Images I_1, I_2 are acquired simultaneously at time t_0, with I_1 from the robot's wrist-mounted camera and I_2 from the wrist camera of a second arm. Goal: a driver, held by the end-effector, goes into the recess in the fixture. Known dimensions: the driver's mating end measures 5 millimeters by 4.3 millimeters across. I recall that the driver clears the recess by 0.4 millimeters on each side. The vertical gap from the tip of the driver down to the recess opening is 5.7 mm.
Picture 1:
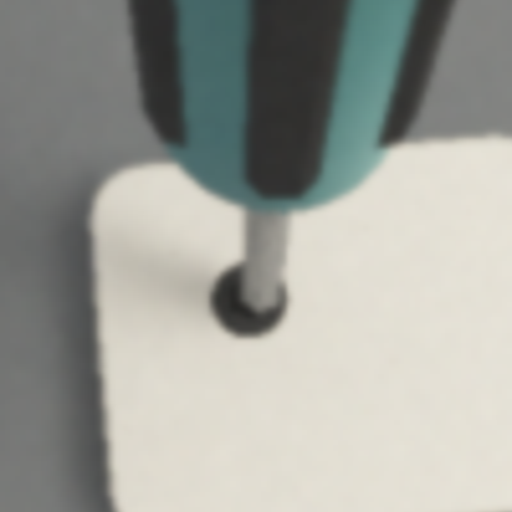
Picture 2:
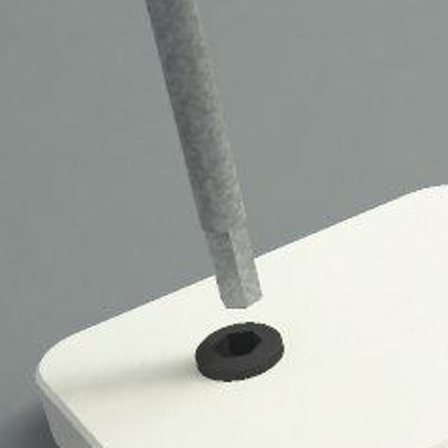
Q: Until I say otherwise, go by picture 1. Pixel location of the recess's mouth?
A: [249, 297]
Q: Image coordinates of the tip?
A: [261, 293]
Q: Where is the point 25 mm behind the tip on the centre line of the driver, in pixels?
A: [266, 232]
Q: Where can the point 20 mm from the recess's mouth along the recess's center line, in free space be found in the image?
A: [252, 257]
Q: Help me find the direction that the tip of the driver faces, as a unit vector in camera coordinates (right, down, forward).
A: [-0.06, 0.33, 0.94]
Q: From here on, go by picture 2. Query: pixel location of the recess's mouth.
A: [237, 344]
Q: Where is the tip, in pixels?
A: [242, 300]
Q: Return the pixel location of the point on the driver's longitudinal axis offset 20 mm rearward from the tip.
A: [203, 139]
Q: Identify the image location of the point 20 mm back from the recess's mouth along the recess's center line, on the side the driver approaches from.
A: [202, 190]
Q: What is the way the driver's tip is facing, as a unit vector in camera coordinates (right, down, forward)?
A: [0.12, 0.87, 0.47]
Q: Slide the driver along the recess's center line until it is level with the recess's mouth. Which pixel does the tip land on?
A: [251, 342]
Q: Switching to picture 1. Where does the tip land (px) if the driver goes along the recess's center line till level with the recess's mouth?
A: [260, 303]
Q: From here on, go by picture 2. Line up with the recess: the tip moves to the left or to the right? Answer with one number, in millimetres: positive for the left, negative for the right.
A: 1.6
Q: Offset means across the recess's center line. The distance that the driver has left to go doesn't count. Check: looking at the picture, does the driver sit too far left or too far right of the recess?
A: Too far right
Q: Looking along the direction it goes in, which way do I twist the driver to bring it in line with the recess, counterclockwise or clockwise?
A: Twist it 13° counterclockwise.
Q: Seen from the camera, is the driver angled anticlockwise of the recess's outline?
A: No
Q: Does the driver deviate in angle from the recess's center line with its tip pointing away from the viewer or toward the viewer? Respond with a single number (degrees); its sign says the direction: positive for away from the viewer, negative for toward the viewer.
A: -1
